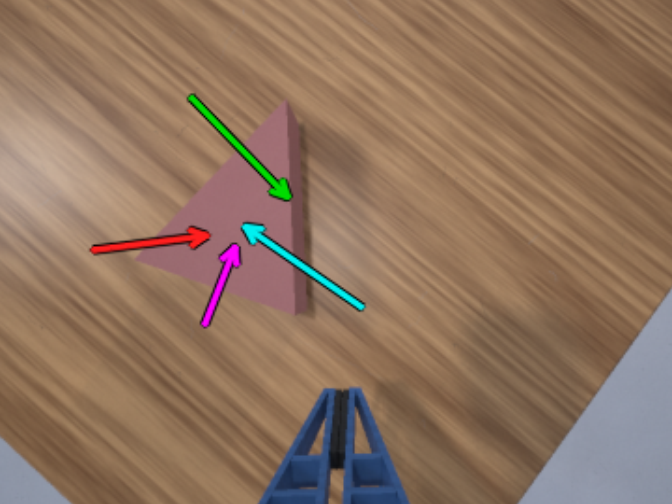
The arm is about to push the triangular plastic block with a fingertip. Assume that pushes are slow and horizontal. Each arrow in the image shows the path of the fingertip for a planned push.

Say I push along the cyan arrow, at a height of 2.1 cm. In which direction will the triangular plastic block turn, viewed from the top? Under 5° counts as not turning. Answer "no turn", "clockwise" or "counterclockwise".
clockwise
